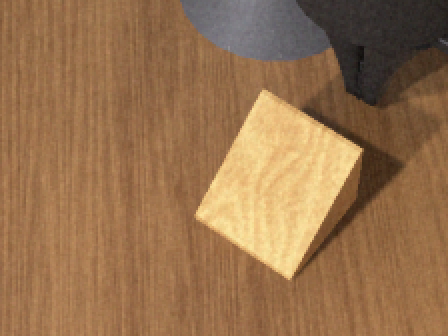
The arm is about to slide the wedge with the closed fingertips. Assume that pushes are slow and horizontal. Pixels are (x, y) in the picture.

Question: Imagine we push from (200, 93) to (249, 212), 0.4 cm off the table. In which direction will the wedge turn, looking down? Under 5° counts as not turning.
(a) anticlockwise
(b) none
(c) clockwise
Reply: a
